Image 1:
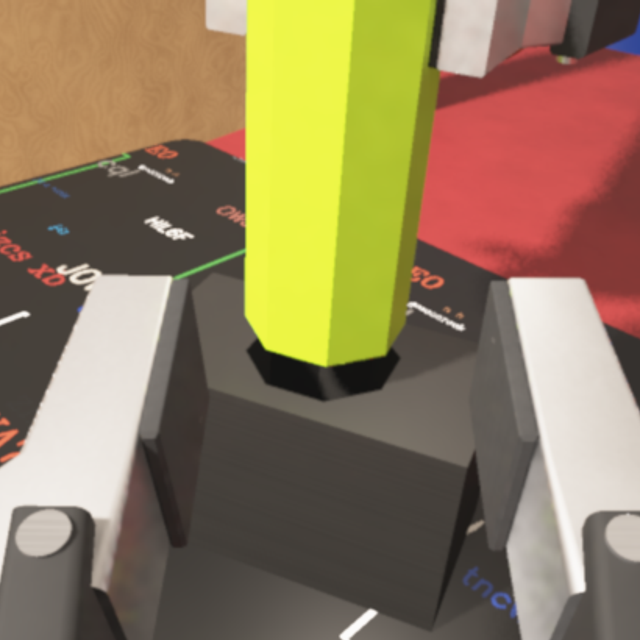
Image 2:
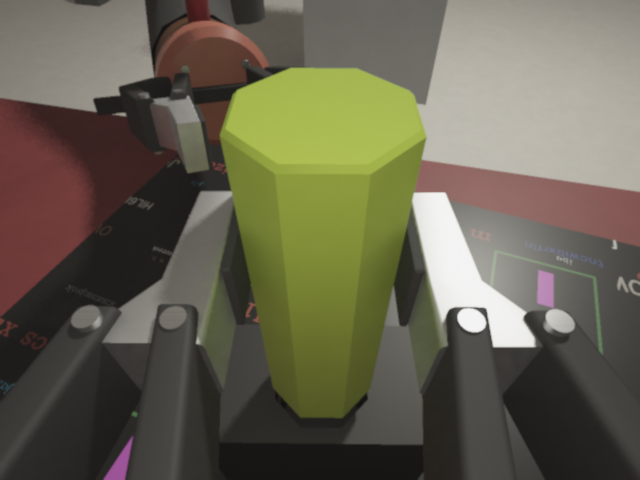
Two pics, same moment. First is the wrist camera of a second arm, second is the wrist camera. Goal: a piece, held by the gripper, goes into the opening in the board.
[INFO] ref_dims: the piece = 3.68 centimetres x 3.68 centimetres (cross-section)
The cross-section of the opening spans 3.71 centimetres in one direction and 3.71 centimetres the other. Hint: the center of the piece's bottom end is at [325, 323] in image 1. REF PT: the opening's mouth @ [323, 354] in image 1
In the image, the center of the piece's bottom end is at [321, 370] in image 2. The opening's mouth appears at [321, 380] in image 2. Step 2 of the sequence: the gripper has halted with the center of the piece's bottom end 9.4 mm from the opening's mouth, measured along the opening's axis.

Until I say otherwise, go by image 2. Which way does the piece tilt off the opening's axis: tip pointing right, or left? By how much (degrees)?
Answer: 0°

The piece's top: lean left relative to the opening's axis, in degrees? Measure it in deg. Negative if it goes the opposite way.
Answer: 0

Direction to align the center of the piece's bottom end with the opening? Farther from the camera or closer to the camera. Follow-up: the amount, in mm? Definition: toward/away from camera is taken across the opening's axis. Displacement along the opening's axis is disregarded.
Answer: closer, 0.1 mm
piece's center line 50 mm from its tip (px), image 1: [339, 127]
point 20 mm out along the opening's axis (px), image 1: [328, 286]
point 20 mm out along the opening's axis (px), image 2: [321, 357]
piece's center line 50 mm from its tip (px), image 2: [322, 297]
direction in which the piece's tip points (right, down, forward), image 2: [0.00, 0.68, 0.73]
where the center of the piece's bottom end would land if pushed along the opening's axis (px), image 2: [321, 380]
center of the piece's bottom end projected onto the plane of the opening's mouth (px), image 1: [323, 354]
